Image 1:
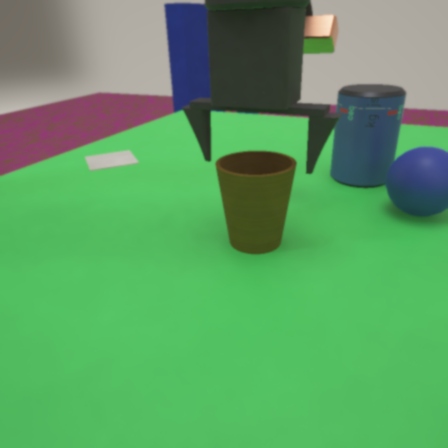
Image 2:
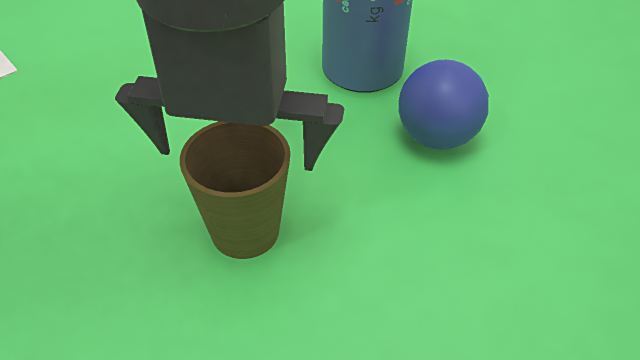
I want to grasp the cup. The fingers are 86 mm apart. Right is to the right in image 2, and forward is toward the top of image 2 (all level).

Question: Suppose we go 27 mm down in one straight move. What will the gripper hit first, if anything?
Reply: Nothing
